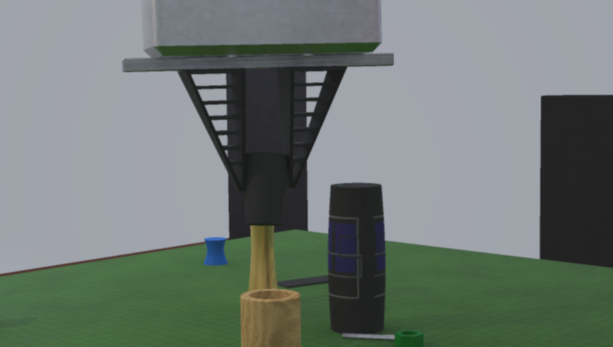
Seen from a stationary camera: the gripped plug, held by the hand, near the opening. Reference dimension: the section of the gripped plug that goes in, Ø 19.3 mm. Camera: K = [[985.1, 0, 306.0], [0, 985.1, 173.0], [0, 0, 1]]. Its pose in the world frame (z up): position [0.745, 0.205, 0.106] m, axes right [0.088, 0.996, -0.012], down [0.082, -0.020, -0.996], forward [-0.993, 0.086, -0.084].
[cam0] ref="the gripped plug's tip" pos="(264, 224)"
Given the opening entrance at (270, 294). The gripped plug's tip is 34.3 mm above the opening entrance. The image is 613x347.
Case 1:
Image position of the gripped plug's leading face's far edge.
(264, 225)
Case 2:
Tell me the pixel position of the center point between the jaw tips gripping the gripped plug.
(265, 189)
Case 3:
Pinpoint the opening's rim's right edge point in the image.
(291, 294)
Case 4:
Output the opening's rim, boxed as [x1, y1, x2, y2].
[249, 290, 291, 299]
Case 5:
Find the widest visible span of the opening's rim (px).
43
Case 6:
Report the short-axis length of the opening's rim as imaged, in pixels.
9
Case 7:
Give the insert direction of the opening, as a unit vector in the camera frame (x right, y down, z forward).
[0.01, 1.00, 0.08]
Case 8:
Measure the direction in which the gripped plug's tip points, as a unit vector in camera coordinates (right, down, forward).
[0.00, 0.99, -0.13]
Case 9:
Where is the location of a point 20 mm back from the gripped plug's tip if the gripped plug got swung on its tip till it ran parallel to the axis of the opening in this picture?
(263, 181)
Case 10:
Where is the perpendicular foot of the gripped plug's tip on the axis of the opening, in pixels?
(269, 222)
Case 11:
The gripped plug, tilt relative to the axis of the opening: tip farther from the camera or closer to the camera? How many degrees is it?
12° closer
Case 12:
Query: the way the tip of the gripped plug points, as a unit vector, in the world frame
[0.21, -0.03, -0.98]
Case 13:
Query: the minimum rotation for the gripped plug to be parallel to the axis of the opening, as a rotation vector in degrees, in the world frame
[2, 12, 0]
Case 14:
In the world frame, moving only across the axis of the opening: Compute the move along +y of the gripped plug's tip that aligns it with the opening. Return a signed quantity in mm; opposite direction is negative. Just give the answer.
+2.5
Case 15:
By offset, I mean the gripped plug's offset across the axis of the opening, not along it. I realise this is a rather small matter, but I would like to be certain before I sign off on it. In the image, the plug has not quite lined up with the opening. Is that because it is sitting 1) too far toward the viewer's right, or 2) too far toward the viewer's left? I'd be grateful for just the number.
2
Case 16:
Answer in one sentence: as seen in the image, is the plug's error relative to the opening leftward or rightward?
Its error is leftward.
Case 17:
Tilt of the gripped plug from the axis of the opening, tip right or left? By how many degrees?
1° left
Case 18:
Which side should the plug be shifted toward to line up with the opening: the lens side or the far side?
the far side
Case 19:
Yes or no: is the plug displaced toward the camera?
Yes
